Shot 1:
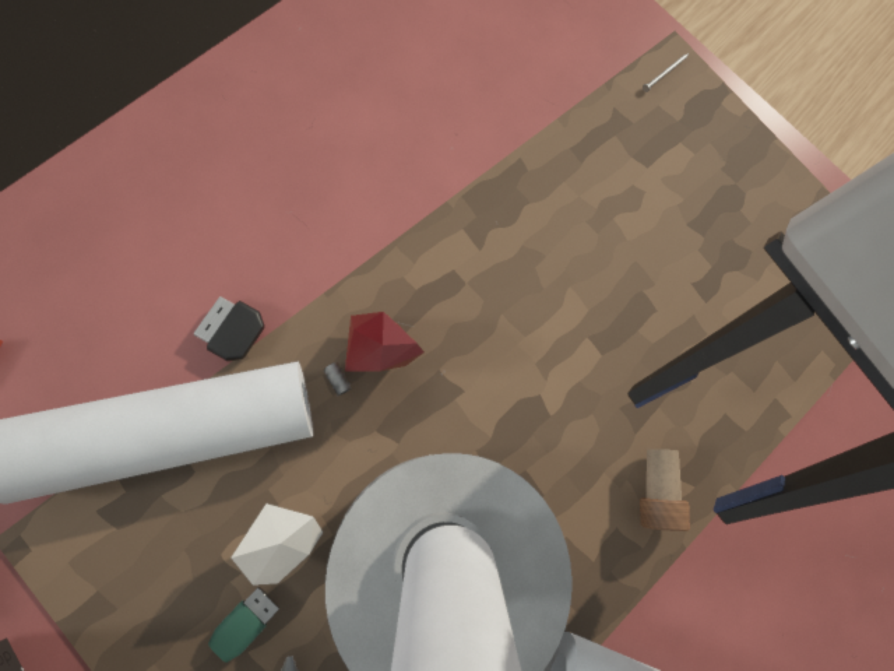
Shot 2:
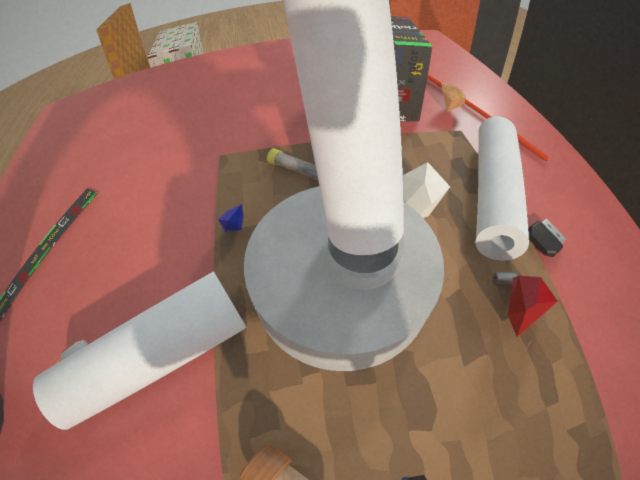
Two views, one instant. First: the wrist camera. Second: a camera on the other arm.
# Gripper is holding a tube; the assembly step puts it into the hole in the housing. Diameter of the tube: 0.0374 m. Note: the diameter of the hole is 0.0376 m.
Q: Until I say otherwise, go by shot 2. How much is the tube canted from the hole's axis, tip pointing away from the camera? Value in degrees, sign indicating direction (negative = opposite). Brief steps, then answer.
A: Tip at (366, 229)
50 mm back along its center line: (355, 136)
If it were straight, that would be at (375, 150)
The difference has a component of 15.4 px away from the camera
At about 1.49 px/mm, that's 15.4 / 1.49 = 10.3 mm
Its back end leans asin(10.3 / 50) = 12° that way, so its tip points toward the camera
Final answer: -12
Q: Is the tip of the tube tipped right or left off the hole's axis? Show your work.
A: Tip at (366, 229)
50 mm back along its center line: (355, 136)
If it were straight, that would be at (375, 150)
The difference has a component of 21.8 px left
At about 2.48 px/mm, that's 21.8 / 2.48 = 8.8 mm
Its back end leans asin(8.8 / 50) = 10° that way, so its tip points right
Final answer: Right
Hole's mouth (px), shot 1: (444, 567)
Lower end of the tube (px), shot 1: (450, 570)
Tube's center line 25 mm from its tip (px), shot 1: (452, 600)
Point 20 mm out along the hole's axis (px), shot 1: (452, 576)
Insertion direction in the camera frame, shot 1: [-0.14, 0.22, 0.96]
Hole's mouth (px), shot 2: (363, 242)
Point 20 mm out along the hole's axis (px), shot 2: (366, 218)
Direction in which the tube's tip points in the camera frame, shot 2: [0.16, 0.76, 0.63]
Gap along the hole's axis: 12.5 mm
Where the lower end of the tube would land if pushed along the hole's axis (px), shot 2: (364, 244)
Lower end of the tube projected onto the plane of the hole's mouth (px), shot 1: (446, 565)
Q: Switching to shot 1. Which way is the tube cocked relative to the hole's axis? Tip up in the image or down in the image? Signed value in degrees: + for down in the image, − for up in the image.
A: -14
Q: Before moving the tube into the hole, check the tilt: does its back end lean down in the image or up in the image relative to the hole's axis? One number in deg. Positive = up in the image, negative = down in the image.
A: -14
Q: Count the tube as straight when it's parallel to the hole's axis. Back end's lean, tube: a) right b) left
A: b
